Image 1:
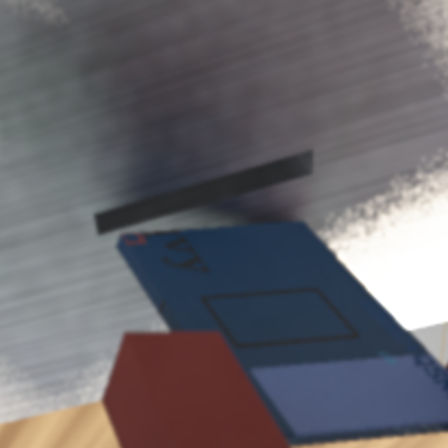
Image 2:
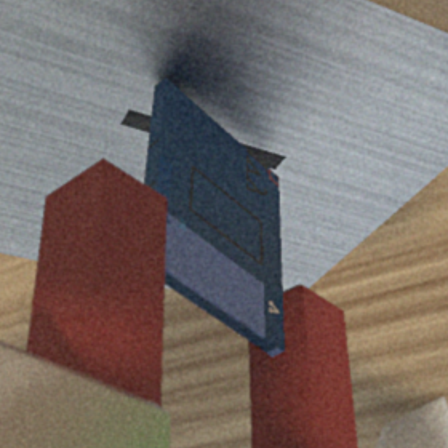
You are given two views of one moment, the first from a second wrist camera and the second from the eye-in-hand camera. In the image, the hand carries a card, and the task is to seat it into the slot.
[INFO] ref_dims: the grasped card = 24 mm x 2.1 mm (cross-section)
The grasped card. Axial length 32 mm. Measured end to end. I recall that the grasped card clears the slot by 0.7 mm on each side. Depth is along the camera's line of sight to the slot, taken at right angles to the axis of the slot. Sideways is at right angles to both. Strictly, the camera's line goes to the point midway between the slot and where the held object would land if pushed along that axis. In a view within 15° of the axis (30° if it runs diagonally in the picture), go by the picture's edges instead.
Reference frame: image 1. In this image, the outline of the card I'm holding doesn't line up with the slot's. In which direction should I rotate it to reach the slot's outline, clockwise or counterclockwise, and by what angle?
Counterclockwise, 21.9°.

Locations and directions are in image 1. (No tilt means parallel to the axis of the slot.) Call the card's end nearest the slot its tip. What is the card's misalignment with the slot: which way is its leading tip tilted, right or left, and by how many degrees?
Left, 3.6 degrees

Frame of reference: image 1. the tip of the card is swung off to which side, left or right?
left

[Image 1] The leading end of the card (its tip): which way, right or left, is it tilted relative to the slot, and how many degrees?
Left, 3.6°

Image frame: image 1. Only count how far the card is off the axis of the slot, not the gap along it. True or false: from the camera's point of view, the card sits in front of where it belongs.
False

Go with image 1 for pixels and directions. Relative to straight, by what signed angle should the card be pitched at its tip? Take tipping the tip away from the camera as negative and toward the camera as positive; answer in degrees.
-8.9°

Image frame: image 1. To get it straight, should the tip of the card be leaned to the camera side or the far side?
Lean it 8.9° to the far side.

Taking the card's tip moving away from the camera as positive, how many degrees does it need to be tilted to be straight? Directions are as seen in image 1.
8.9°
